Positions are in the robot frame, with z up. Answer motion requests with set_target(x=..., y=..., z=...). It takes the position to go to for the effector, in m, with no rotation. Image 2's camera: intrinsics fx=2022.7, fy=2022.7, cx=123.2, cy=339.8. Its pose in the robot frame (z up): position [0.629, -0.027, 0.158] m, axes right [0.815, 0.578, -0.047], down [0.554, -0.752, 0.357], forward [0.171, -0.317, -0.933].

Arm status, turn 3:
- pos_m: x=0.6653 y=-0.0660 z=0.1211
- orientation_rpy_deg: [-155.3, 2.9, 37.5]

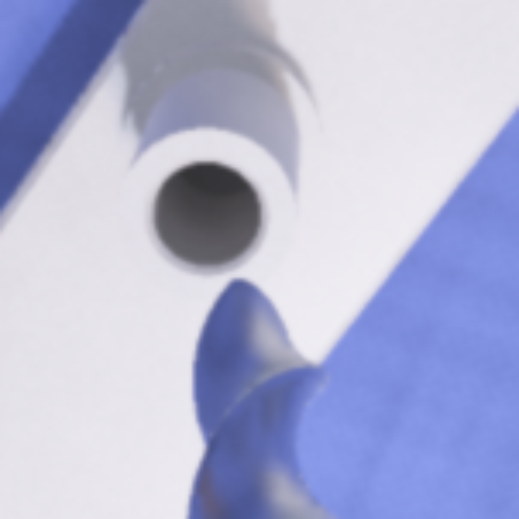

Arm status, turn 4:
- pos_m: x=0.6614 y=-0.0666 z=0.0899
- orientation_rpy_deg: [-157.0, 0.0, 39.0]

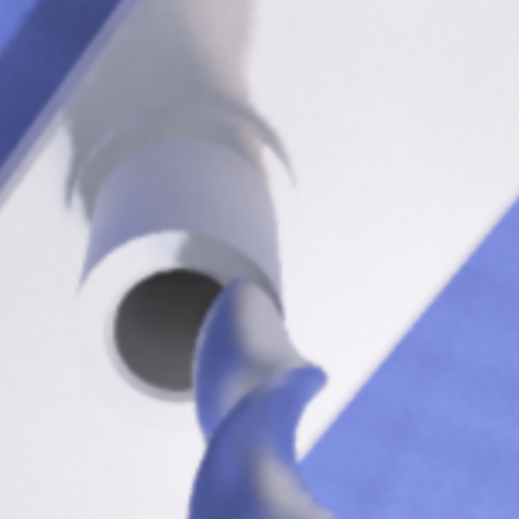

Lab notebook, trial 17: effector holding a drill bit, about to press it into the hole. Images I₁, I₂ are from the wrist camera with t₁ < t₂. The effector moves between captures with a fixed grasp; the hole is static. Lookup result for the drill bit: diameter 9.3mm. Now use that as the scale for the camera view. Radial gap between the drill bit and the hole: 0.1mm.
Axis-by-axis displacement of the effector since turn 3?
x=-0.0039 y=-0.0006 z=-0.0312
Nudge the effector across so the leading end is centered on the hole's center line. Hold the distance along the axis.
set_target(x=0.6571, y=-0.0704, z=0.0899)
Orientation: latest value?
[-157.0, 0.0, 39.0]
